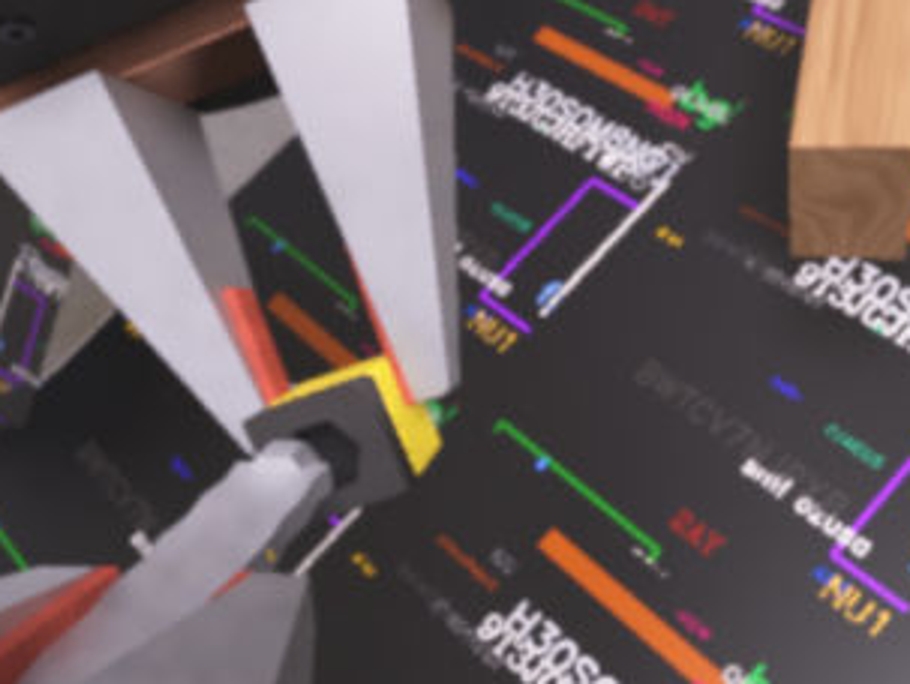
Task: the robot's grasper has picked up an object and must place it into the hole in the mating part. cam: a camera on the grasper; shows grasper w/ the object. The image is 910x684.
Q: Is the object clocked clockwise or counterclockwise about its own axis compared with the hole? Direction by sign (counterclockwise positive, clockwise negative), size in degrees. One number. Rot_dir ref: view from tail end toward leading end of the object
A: -20

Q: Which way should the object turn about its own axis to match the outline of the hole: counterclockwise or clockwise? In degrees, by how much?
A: Counterclockwise, 20°

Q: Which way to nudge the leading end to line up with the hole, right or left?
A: Right

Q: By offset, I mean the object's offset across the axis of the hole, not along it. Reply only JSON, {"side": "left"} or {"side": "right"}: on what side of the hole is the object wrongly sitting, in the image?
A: {"side": "left"}

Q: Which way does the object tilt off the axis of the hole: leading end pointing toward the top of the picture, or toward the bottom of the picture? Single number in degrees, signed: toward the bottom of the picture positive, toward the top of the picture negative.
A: -6

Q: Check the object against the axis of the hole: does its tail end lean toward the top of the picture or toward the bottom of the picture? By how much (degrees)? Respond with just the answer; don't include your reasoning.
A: Down, 6°

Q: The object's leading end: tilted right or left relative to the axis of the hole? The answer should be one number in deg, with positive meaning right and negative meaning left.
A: -1

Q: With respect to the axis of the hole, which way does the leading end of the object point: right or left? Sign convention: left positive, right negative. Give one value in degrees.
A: 1
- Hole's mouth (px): (324, 457)
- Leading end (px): (298, 460)
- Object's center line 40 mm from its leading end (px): (169, 608)
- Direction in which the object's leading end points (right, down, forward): [0.04, -0.44, 0.90]
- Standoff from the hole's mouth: 1.2 mm
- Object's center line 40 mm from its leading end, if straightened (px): (157, 576)
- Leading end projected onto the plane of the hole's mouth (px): (301, 457)
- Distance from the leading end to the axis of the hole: 3.6 mm
